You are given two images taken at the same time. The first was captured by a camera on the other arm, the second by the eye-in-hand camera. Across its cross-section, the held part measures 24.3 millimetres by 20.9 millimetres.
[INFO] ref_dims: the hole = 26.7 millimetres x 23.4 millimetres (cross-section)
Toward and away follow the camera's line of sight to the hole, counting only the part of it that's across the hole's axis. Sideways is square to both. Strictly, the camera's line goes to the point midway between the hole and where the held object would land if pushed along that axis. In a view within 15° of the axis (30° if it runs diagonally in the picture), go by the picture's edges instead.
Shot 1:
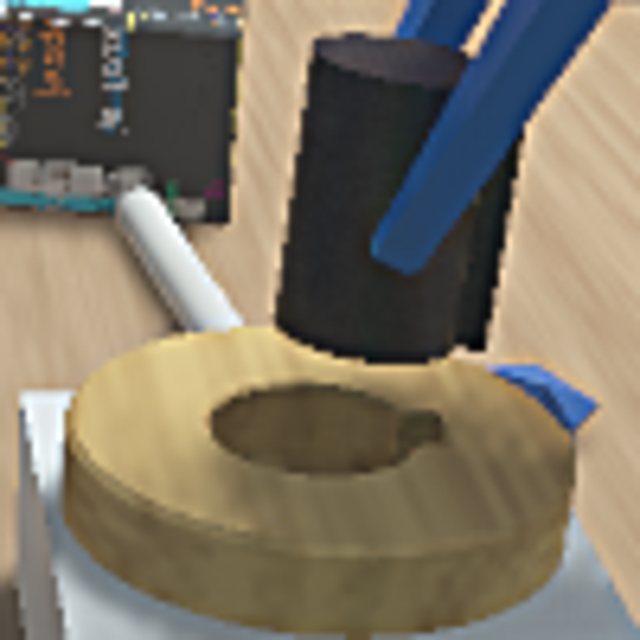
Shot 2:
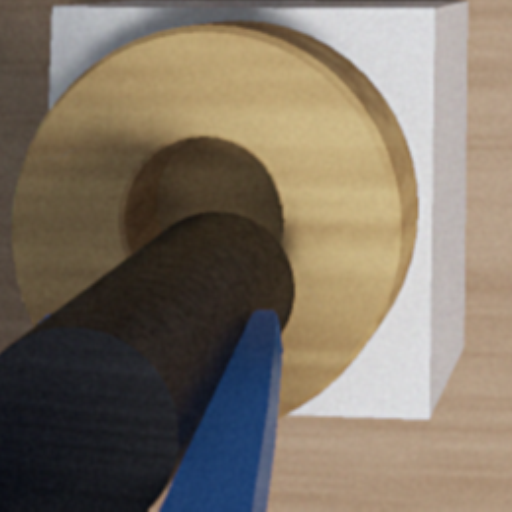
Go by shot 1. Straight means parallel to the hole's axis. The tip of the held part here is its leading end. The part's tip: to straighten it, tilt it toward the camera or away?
Away, by 4.0°.
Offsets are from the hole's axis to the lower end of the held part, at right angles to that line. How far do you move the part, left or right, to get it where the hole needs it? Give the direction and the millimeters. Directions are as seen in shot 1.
4.7 mm left
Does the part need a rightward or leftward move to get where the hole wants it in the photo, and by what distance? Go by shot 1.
Leftward, 4.7 mm
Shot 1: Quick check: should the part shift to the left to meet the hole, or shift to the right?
It should shift to the left.
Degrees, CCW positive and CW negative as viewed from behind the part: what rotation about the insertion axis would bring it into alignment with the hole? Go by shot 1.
5.6°
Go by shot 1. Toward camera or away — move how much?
8.3 mm toward the camera.
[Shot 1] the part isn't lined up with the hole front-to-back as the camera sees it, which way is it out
back, away from the camera
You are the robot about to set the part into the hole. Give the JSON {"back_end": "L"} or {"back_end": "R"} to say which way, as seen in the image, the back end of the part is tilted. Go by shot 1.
{"back_end": "R"}
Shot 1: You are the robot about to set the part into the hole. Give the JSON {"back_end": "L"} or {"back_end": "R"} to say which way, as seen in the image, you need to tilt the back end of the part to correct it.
{"back_end": "L"}
